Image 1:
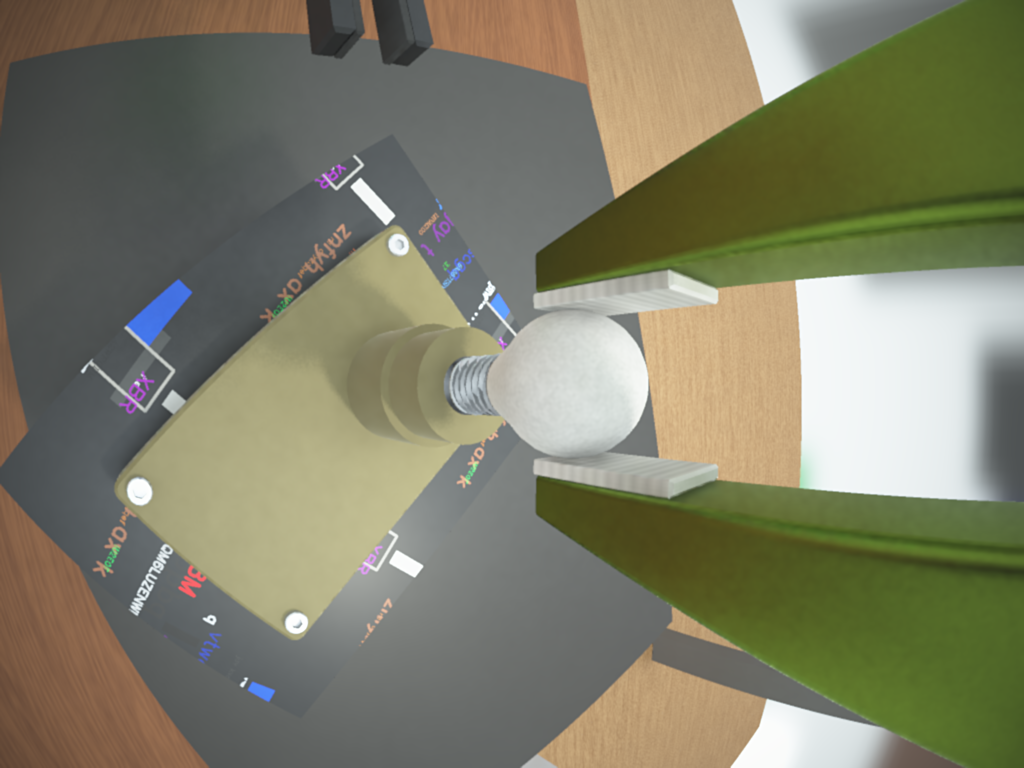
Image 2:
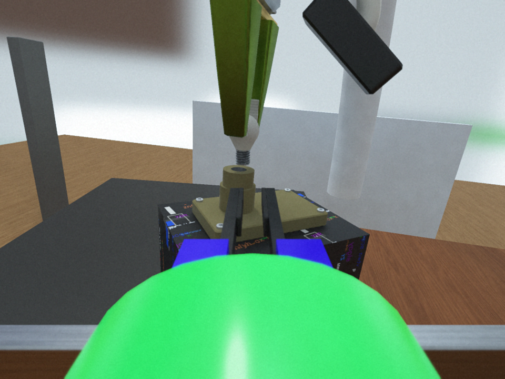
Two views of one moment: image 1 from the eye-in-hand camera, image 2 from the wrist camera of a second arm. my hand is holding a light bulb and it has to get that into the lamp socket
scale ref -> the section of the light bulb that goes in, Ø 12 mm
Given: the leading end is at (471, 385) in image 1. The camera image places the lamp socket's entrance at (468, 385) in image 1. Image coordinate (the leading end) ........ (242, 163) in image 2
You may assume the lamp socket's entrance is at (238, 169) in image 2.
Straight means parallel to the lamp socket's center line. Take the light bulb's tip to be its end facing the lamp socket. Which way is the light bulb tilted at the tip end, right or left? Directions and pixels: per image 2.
Right

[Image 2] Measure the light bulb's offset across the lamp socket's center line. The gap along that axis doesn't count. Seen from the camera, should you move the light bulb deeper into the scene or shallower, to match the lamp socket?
Deeper

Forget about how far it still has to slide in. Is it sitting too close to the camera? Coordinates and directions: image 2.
Yes

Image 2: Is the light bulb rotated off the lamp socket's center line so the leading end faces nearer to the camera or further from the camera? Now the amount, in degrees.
0°

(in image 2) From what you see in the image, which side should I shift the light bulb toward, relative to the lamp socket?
The left

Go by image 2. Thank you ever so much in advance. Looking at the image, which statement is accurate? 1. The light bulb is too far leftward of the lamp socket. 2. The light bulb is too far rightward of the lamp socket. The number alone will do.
2
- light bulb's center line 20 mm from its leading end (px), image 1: (543, 384)
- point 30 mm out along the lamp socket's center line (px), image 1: (574, 386)
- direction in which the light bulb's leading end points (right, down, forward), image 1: [-0.69, 0.01, 0.73]
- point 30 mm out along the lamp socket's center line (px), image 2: (241, 131)
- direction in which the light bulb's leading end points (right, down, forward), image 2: [-0.04, 0.94, 0.34]
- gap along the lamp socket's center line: 5.0 mm
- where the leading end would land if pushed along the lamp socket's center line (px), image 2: (242, 169)
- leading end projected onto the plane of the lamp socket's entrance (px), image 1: (457, 385)
